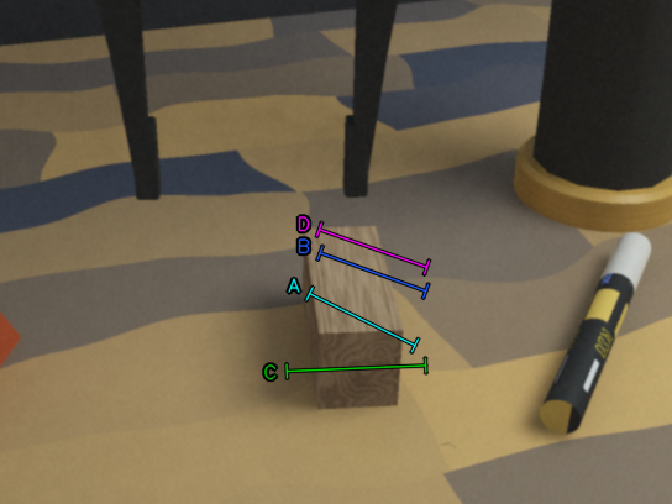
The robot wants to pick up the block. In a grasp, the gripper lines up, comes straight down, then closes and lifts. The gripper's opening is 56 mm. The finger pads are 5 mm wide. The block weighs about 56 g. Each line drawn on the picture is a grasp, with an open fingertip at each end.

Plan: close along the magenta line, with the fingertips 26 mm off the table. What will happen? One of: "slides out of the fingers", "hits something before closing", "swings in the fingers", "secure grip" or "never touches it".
slides out of the fingers
